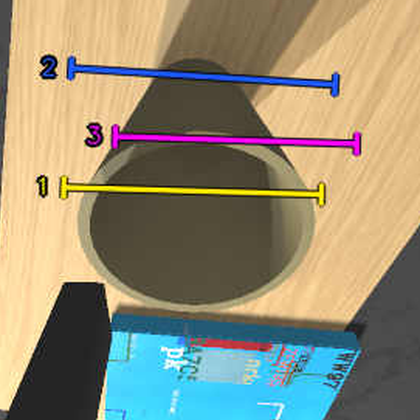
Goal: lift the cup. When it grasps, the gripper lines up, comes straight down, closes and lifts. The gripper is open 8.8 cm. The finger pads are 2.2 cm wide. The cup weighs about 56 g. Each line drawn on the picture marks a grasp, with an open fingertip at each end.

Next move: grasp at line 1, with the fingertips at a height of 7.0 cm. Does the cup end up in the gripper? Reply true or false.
true
